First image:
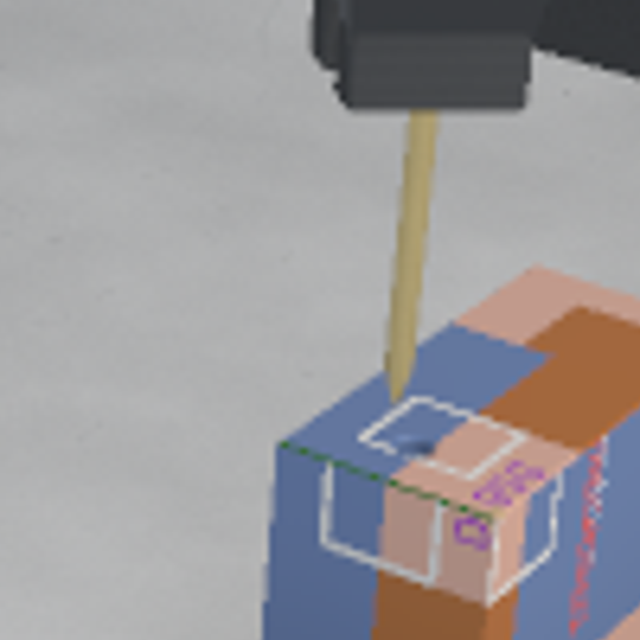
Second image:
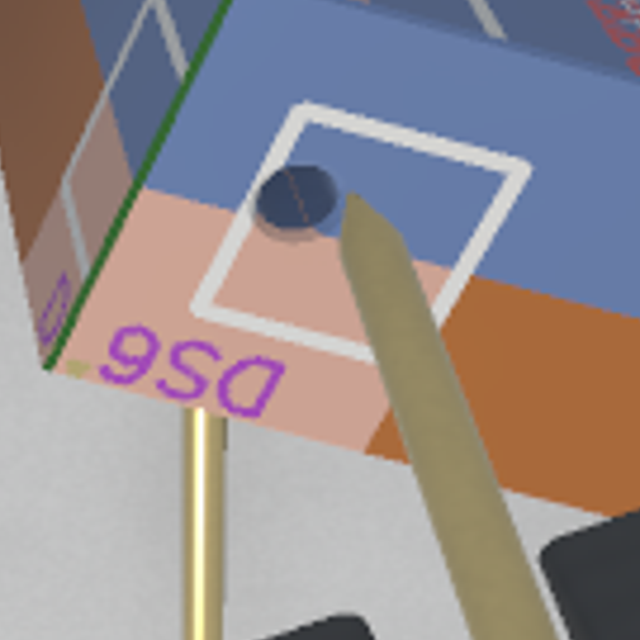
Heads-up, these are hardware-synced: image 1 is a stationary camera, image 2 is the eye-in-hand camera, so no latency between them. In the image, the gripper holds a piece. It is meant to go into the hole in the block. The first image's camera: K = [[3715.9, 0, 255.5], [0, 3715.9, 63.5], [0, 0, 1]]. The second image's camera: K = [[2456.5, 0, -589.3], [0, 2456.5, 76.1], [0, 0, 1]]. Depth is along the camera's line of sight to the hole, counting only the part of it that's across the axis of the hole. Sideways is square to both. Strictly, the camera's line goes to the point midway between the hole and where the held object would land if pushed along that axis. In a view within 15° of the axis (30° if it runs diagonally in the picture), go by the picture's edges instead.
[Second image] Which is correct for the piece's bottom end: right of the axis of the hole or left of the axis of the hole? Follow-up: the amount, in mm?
2.6 mm right
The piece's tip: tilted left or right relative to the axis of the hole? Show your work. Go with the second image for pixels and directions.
Tip at (351, 195)
30 mm back along its center line: (495, 586)
If it were straight, that would be at (515, 581)
The difference has a component of 20.9 px left
At about 24.96 px/mm, that's 20.9 / 24.96 = 0.8 mm
Its rear end leans asin(0.8 / 30) = 2° that way, so its tip points right
Answer: right
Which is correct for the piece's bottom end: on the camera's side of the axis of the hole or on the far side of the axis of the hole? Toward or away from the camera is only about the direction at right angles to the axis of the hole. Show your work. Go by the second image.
The second image: tip at (351, 195), hole at (299, 202)
The first image: tip at (395, 405), hole at (414, 445)
Let g be the gap along the axis, d the offset away from the second image's camera, and s the offset to the right in the second image
s ≈ 2.6 mm
In the second image it looks 0.5 mm out along the axis: 0.58 g + 0.81 d - 0.01 s = 0.5
In the first image it looks 4.2 mm out along the axis: 0.88 g + 0.11 d + 0.45 s = 4.2
Solving: g = 3.7 mm, d = -2.0 mm
Answer: camera's side
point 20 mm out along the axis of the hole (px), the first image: (430, 282)
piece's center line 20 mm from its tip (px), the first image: (411, 243)
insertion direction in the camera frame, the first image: [-0.07, 0.92, 0.38]
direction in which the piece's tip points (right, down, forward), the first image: [-0.07, 0.91, 0.40]
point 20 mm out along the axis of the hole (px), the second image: (388, 432)
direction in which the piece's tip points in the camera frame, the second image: [0.12, -0.51, 0.85]
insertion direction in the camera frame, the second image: [0.10, -0.51, 0.86]
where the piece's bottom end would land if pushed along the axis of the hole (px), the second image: (336, 158)
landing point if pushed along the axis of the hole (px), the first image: (392, 434)
